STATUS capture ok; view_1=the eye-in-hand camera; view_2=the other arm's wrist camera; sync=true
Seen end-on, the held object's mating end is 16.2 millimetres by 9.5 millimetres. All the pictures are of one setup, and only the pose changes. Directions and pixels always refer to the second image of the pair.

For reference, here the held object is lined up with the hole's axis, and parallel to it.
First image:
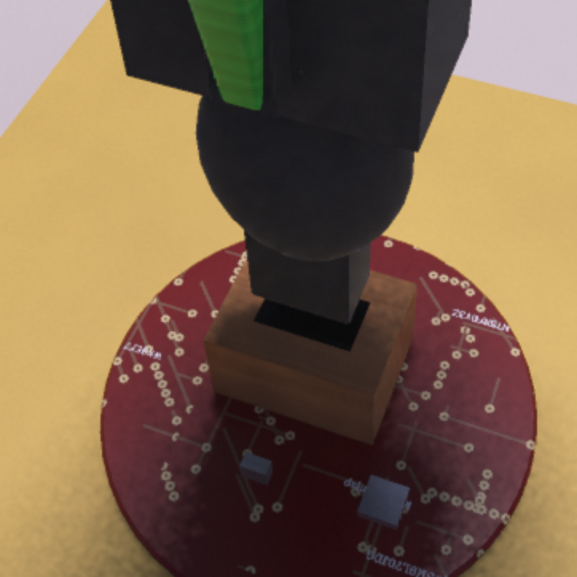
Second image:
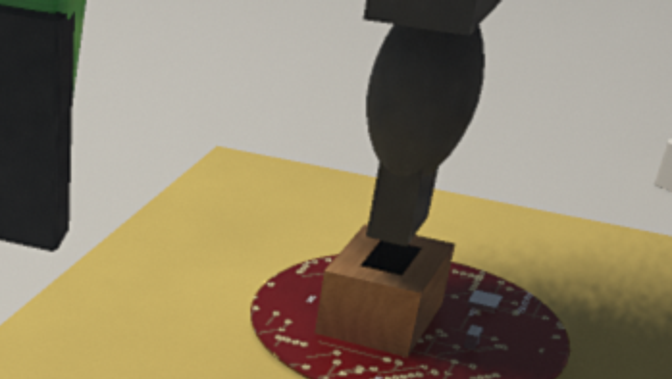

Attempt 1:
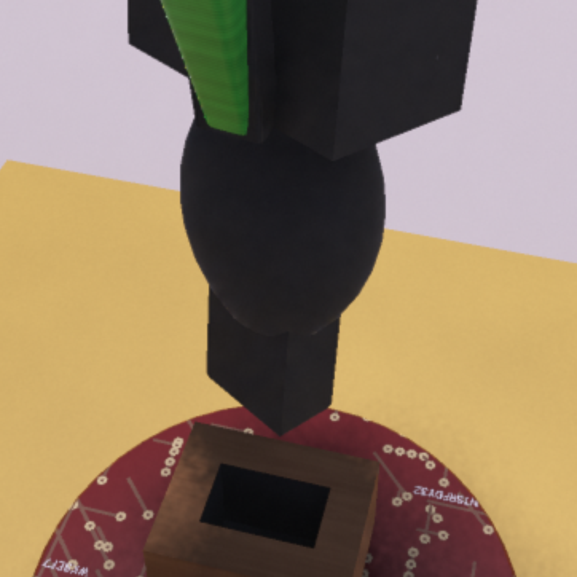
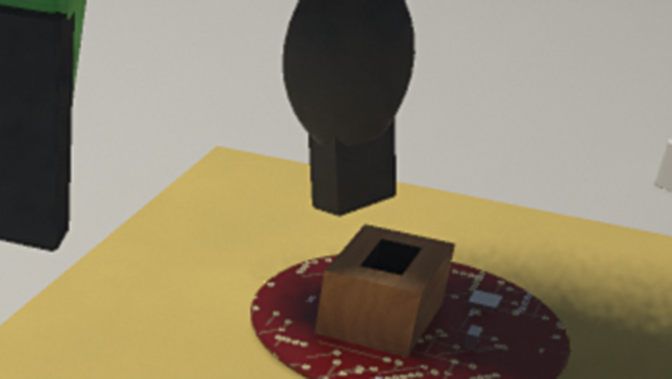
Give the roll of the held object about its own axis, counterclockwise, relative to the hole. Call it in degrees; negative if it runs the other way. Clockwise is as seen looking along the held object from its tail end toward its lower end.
-33.5
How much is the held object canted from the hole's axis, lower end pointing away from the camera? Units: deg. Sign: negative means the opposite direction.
-3.1

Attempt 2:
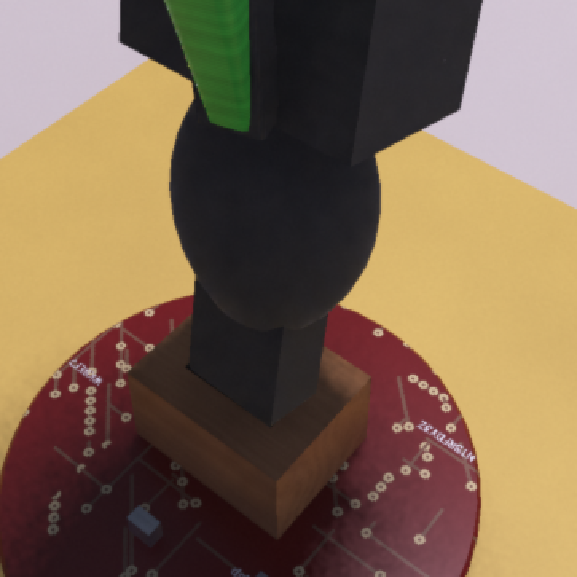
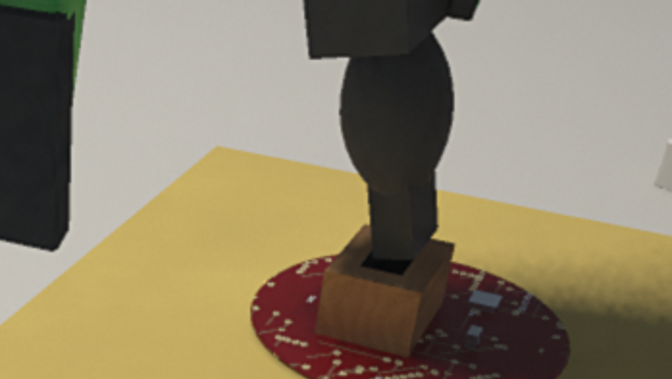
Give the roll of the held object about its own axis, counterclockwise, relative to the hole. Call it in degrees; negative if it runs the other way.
-3.5
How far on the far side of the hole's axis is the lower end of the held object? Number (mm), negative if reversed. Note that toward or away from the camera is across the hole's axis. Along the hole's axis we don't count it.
+1.9

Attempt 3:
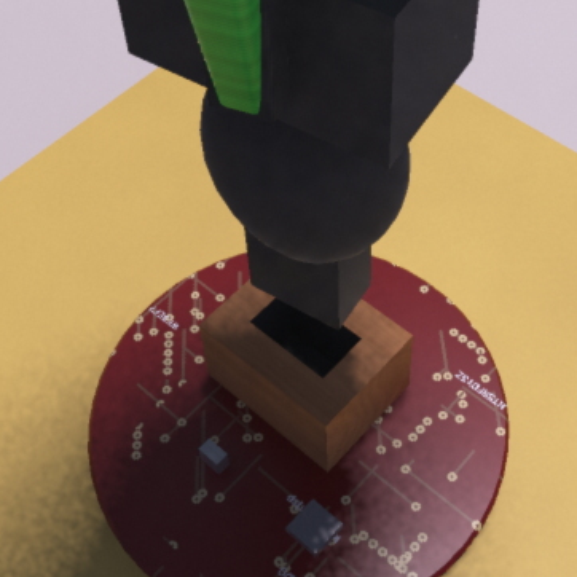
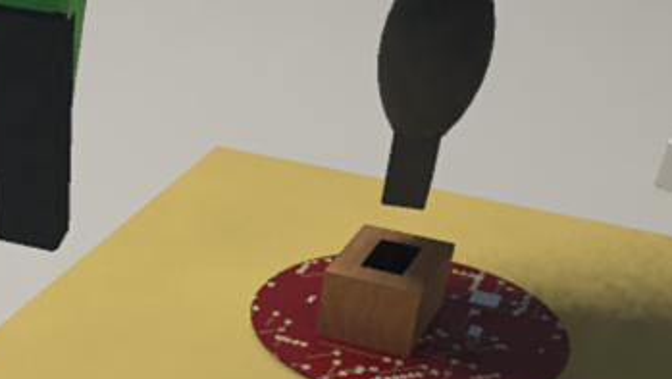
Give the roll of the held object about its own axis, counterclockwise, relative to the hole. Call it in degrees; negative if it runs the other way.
+9.7
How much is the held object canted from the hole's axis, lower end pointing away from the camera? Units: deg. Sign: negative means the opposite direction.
0.0
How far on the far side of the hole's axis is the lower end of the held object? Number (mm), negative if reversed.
+1.9
